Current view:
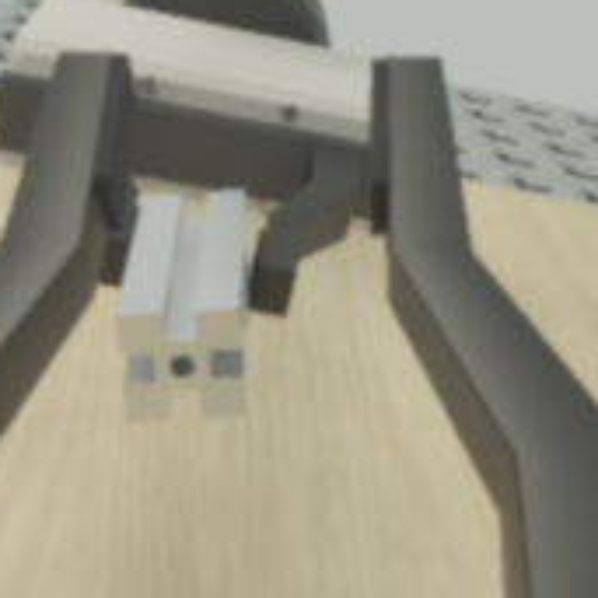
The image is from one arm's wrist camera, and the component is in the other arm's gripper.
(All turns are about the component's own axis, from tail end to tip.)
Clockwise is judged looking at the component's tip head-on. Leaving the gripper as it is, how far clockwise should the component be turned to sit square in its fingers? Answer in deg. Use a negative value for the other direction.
15

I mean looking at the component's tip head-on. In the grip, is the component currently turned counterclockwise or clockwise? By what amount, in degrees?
15 deg counterclockwise
